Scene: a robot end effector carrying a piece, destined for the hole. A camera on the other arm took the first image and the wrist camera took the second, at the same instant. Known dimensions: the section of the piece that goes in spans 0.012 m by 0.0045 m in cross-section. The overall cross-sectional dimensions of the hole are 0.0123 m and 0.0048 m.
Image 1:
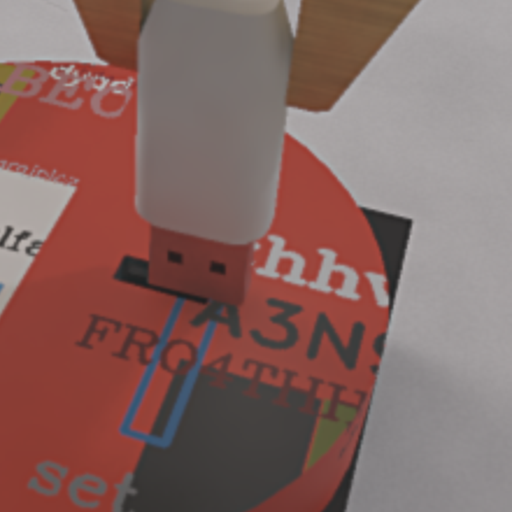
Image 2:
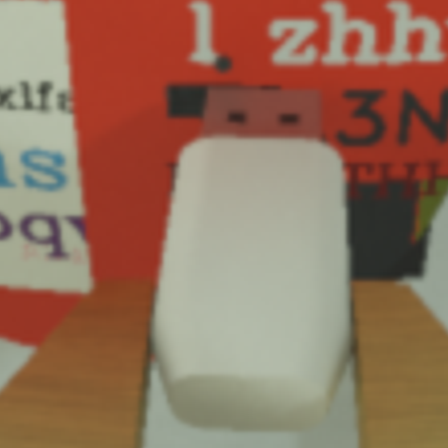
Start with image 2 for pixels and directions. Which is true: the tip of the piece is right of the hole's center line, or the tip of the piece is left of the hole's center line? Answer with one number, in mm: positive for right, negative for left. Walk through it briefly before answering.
Tip at (264, 104), hole at (223, 102)
Gap along the axis ≈ 0.5 mm
Pushed straight in, it lands at (264, 101)
Its miss has a component of 41.2 px right
Scale that way ≈ 9.32 px/mm
Offset = 41.2 / 9.32 = 4.4 mm
So: 4.4

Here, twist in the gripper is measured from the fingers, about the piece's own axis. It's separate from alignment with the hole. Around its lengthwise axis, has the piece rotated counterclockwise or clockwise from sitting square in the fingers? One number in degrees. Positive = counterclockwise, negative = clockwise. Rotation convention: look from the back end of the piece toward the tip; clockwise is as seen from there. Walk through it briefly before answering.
Across its tip, its midline runs from (208, 102) to (320, 105)
Square in the fingers, that would run from (208, 102) to (320, 105)
So it's rolled about 0°
So: 0

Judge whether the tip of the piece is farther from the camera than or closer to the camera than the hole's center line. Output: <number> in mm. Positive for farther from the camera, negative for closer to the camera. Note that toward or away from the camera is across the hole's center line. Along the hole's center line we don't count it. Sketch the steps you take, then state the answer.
Image 2: tip at (264, 104), hole at (223, 102)
Image 1: tip at (199, 284), hole at (164, 279)
Let g be the gap along the axis, d the offset away from image 2's camera, and s the offset to the right in image 2
s ≈ 4.4 mm
In image 2 it looks 0.0 mm out along the axis: 0.59 g + 0.81 d - 0.03 s = 0.0
In image 1 it looks -0.3 mm out along the axis: 0.71 g - 0.68 d - 0.19 s = -0.3
Solving: g = 0.5 mm, d = -0.2 mm
So: -0.2

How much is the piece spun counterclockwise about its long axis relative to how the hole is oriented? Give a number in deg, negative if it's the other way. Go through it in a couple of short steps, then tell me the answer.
Across its tip, its midline runs from (208, 102) to (320, 105)
Matched to the hole, that would run from (208, 102) to (320, 105)
So it's rolled about 0°
So: 0
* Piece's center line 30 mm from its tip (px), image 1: (214, 81)
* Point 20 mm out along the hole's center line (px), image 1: (175, 154)
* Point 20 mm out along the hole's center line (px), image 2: (216, 226)
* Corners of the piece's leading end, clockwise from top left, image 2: (208, 85), (321, 88), (319, 121), (208, 118)
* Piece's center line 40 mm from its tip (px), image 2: (248, 396)
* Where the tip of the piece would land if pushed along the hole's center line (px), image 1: (198, 287)

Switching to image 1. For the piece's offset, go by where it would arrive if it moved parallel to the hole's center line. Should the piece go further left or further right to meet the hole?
left
